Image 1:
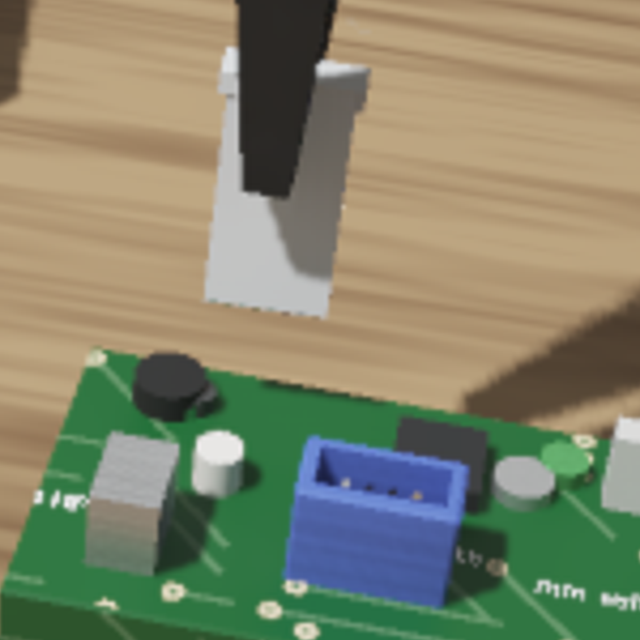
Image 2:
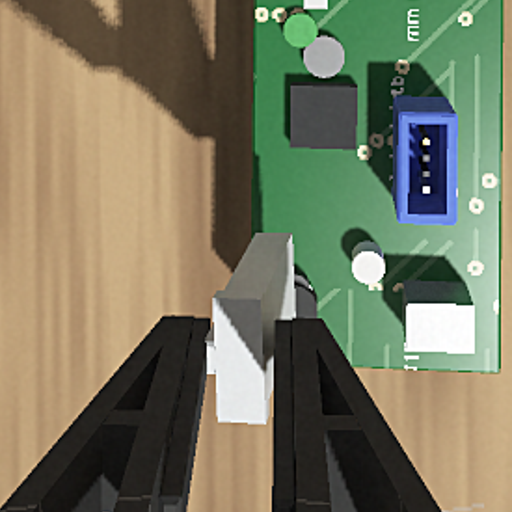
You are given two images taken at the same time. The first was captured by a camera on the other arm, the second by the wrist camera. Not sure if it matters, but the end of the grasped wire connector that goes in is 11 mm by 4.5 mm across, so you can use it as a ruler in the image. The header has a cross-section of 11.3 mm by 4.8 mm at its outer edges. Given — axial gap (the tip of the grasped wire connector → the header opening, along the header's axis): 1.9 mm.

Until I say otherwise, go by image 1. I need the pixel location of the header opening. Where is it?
[383, 476]

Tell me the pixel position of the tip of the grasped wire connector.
[267, 299]

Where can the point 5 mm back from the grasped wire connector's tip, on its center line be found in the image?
[273, 250]

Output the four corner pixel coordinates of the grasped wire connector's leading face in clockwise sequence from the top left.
[209, 277], [329, 295], [325, 320], [203, 302]

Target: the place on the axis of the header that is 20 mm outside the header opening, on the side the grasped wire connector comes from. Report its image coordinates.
[415, 284]

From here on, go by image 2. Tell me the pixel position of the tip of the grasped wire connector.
[276, 276]

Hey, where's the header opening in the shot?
[427, 169]

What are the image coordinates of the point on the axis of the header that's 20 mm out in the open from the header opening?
[446, 221]

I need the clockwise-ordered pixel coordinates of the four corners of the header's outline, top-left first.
[408, 123], [447, 124], [446, 215], [407, 214]

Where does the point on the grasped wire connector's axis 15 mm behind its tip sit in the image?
[253, 328]

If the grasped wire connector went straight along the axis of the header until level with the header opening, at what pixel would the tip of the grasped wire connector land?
[277, 271]

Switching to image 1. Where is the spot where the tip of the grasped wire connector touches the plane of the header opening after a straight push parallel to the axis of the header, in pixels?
[265, 315]

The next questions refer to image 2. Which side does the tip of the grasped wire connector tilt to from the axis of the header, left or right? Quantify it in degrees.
7° right

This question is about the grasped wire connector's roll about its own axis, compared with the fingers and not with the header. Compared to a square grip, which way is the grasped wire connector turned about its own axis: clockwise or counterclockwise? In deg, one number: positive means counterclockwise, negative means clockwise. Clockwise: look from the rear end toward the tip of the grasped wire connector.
3

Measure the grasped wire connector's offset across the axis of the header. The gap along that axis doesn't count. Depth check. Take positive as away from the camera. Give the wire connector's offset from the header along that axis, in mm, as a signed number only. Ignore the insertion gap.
+11.6

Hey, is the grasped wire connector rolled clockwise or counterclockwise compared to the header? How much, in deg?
3° counterclockwise

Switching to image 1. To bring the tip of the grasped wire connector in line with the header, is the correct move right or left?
Right

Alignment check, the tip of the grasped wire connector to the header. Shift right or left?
Right
